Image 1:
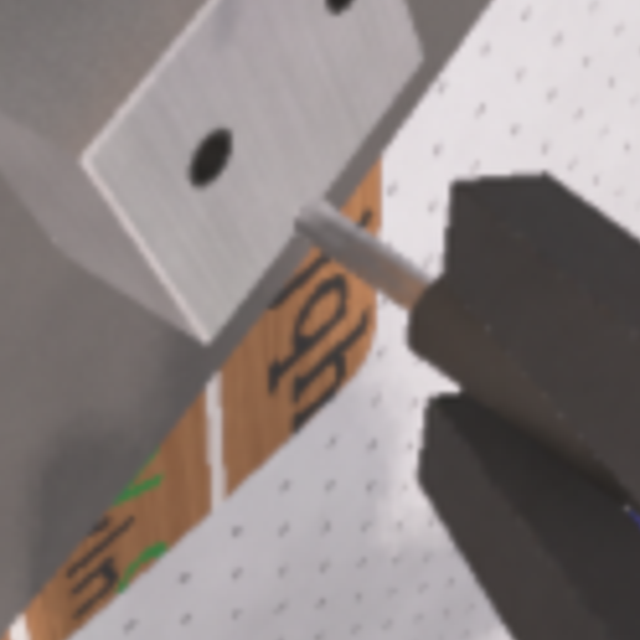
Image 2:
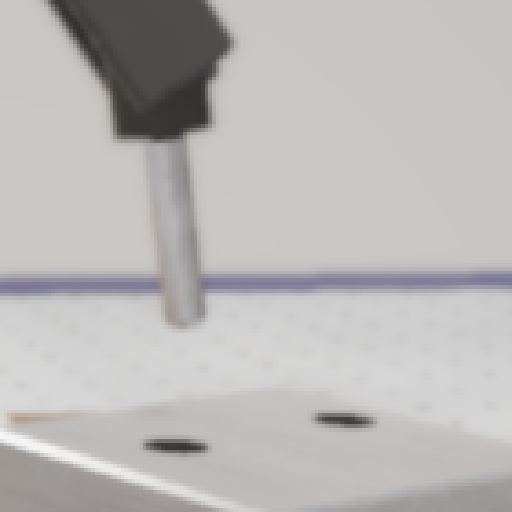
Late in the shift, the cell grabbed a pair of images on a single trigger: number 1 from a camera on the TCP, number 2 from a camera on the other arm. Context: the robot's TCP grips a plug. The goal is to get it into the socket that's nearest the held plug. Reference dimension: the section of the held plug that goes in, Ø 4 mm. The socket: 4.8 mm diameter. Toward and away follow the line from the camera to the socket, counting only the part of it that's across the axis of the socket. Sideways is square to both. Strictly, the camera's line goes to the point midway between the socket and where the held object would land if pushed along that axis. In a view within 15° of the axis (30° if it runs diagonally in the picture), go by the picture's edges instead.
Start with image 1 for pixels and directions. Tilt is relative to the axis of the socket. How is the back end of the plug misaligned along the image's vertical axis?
Tilted down

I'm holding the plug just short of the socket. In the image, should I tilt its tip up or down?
Down

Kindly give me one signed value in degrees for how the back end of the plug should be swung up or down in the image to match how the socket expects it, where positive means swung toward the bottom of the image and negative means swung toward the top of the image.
-5°

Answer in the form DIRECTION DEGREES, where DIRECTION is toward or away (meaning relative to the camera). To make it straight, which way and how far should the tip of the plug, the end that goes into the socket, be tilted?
toward 8
